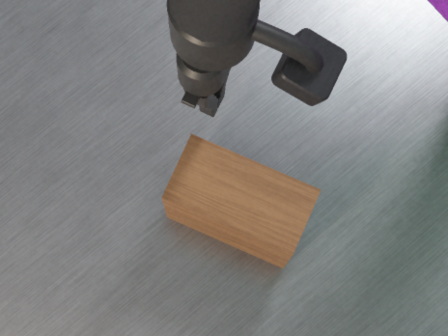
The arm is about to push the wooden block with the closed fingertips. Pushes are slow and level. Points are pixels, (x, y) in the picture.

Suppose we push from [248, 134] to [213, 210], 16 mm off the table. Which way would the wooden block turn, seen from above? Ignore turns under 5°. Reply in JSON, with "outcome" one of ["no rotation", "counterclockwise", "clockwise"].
{"outcome": "counterclockwise"}
